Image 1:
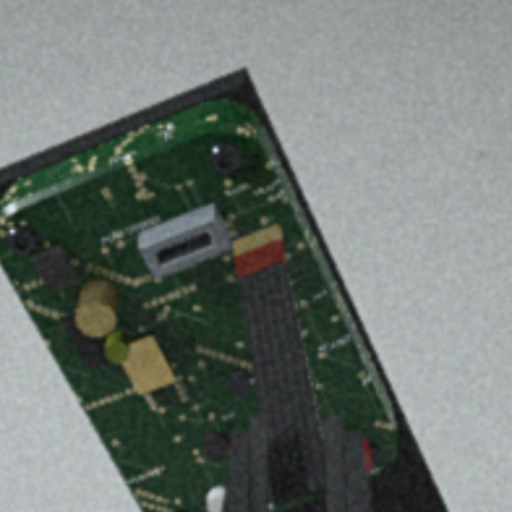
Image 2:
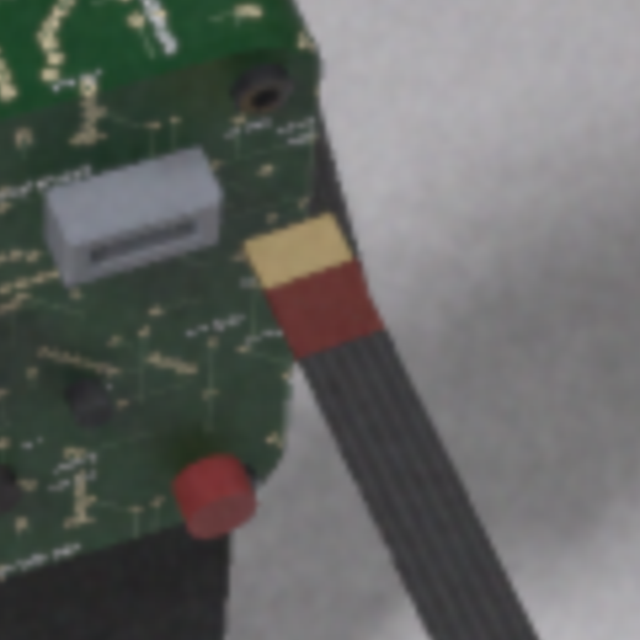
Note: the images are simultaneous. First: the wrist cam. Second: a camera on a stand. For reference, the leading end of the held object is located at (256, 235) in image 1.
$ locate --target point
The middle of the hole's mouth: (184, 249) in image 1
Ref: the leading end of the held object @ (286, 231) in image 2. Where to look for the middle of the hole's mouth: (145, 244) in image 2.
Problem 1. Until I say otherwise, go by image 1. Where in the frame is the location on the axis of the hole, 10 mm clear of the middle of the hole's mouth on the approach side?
(181, 280)
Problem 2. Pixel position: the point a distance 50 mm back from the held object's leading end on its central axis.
(294, 444)
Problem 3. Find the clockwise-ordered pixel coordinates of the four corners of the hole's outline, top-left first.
(154, 253), (207, 232), (213, 245), (161, 266)
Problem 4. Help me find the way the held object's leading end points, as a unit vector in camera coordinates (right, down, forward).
[-0.10, -0.57, 0.82]
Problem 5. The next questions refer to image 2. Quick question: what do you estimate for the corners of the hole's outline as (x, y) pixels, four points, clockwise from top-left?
(91, 252), (199, 220), (198, 237), (91, 269)
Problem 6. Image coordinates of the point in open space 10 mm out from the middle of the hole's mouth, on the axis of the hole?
(192, 354)
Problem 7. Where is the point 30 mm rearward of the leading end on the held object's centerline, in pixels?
(458, 585)
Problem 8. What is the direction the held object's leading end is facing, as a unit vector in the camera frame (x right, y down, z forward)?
[-0.38, -0.75, 0.54]
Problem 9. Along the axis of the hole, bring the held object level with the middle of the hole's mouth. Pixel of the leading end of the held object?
(280, 216)
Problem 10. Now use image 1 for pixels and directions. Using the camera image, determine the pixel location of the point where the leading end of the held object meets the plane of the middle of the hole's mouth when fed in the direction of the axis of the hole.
(256, 231)
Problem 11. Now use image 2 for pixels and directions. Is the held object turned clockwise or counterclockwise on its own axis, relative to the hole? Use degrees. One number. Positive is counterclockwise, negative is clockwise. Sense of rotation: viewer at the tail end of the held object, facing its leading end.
-1
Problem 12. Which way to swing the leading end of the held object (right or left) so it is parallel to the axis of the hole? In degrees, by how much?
Right, 1 degree
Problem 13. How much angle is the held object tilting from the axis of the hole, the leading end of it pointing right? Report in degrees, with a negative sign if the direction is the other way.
-1
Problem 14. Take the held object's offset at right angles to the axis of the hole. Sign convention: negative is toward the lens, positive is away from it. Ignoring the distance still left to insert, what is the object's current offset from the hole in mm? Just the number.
4.3
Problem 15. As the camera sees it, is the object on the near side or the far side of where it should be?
the far side
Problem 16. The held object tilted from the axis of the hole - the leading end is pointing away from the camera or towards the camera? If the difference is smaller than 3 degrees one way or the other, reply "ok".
Towards
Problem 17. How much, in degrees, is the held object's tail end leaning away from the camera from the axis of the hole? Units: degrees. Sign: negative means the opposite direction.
7
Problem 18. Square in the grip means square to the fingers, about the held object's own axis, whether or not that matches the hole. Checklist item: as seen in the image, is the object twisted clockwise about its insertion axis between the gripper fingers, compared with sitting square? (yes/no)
No
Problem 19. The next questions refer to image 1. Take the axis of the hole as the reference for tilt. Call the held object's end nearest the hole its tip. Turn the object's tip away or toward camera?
away
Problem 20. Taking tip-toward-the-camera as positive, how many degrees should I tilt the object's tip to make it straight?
-4 degrees
